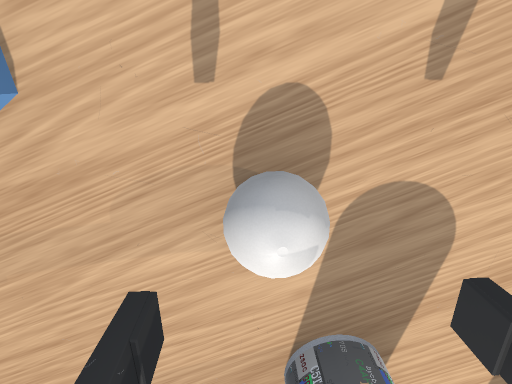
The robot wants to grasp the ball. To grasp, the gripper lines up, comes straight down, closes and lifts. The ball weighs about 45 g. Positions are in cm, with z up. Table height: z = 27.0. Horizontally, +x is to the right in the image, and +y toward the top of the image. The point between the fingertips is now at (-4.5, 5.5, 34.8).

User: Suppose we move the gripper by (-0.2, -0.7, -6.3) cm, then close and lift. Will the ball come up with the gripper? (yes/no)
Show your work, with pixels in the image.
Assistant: Open fingertips: (188, 240) and (373, 234)
Their height above the table: 1.5 cm
Way in: clear.
The fingers overlap it by 3.7 cm from their tips.
Width at the pads: 5.0 cm
Once gripped, the pads press on it about 20° from head-on.
Weight: about 45 g
Center of mass: (275, 223), 1.5 cm horizontally from the middle of where it's gripped
The pads can hold that.
Answer: yes
